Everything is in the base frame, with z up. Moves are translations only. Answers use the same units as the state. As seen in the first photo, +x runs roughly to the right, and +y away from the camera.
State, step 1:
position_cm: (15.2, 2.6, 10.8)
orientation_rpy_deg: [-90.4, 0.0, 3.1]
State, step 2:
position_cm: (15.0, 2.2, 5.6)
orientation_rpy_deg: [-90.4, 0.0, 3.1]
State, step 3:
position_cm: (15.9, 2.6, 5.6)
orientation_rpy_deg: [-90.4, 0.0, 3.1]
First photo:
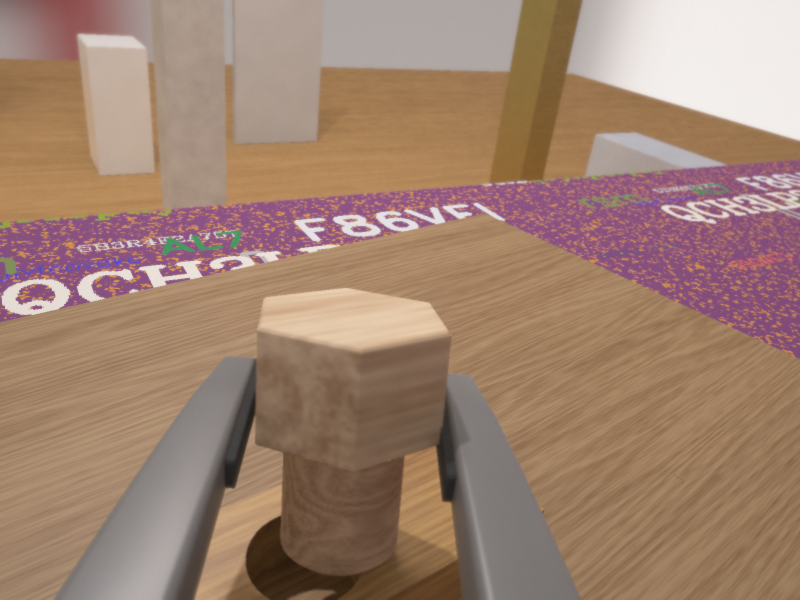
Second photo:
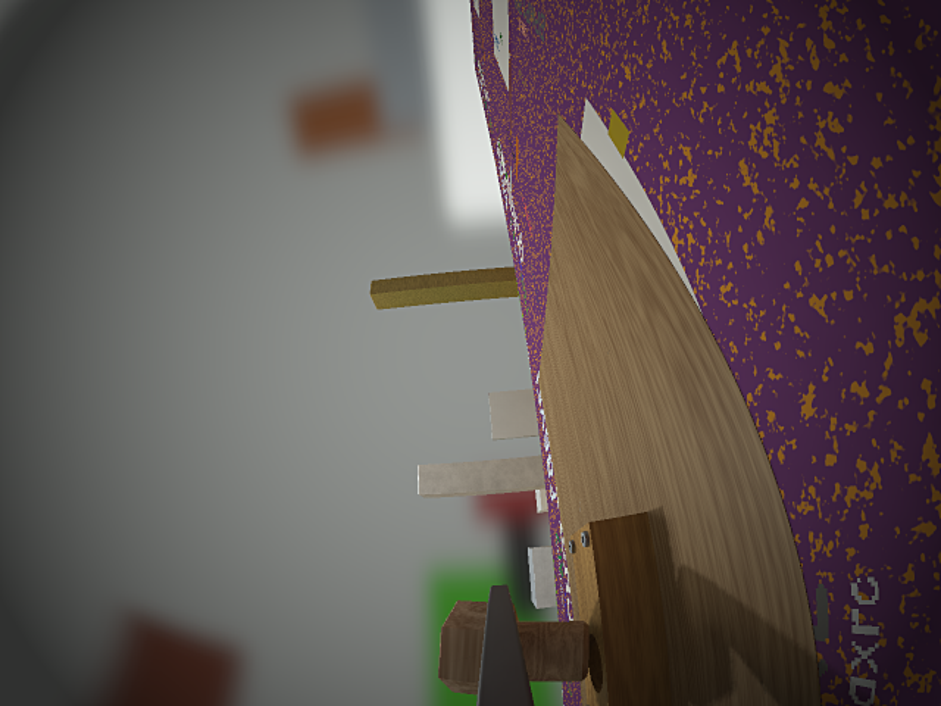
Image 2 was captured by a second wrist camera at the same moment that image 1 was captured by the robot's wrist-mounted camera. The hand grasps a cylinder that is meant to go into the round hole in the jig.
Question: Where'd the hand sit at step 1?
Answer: (15.2, 2.6, 10.8)
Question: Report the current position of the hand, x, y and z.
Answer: (15.9, 2.6, 5.6)
